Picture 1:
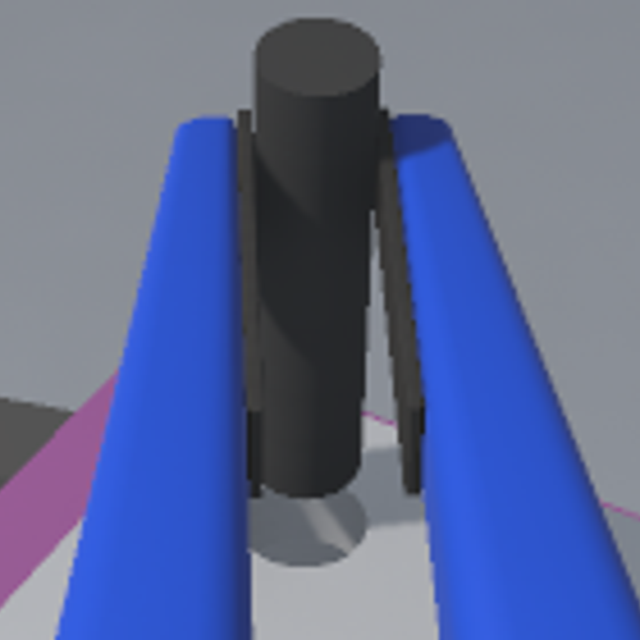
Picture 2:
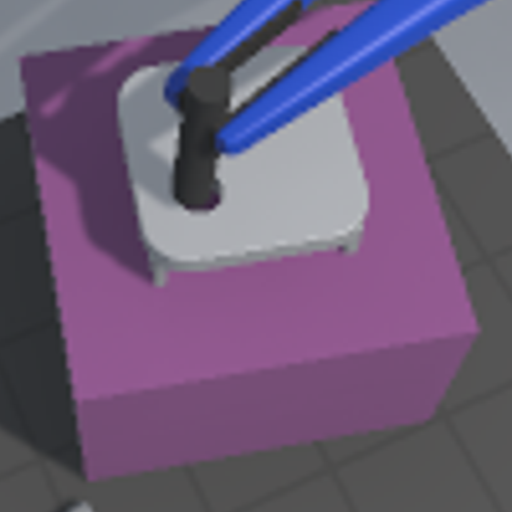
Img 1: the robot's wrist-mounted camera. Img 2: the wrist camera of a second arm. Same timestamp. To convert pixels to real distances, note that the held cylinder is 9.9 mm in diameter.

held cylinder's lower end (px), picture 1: [305, 456]
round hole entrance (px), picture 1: [303, 521]
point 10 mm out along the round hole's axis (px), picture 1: [304, 433]
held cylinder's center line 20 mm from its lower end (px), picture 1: [310, 288]
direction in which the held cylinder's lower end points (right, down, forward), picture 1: [-0.02, 0.81, 0.58]
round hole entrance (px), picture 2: [200, 192]
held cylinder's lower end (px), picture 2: [191, 189]
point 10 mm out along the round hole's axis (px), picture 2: [201, 173]
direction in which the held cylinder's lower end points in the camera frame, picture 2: [-0.05, 0.53, 0.84]
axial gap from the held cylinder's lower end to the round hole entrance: 0.0049 m
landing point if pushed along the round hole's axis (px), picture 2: [190, 198]
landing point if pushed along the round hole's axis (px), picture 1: [304, 498]

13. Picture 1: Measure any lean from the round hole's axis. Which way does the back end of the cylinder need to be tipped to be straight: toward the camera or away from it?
The back end needs to be tipped away from the camera.

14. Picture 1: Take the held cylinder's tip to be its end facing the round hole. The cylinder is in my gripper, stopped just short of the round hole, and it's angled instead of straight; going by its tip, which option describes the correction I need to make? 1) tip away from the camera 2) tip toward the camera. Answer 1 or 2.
2

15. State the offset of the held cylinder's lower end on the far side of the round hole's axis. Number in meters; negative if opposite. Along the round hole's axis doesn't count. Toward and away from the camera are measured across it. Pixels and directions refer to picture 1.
0.0029

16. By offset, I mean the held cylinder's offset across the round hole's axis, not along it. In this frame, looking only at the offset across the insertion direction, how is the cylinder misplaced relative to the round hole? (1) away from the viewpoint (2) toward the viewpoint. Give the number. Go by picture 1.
1
